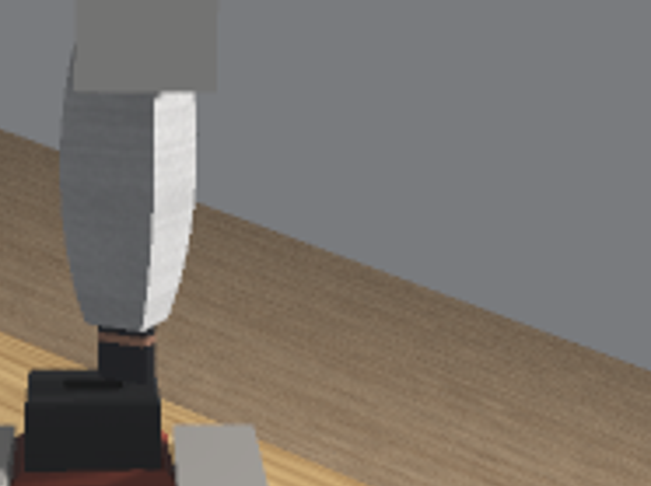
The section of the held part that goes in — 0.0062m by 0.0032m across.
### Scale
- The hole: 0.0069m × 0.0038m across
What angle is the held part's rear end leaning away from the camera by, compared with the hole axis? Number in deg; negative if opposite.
1

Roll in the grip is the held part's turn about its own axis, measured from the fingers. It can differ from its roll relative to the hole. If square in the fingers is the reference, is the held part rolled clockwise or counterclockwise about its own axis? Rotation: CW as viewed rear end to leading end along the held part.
clockwise

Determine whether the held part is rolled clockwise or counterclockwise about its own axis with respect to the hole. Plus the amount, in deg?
Can't tell exactly from this view: probably between 40° clockwise and 10° clockwise. I'd look again from closer, or from another side.

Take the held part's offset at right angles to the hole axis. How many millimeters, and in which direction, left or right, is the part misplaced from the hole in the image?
3.8 mm, right

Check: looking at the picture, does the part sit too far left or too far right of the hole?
Too far right

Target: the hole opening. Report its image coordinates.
(92, 384)

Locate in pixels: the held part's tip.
(126, 377)

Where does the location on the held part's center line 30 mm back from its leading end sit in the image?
(130, 112)

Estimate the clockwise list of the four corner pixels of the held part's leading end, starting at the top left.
(95, 377), (108, 369), (157, 377), (145, 385)

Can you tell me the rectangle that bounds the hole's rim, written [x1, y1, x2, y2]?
[62, 378, 123, 390]

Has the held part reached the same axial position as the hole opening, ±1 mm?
yes

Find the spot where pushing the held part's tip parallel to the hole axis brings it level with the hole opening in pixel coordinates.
(126, 383)

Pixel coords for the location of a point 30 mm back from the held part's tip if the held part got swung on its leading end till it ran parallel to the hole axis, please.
(126, 112)
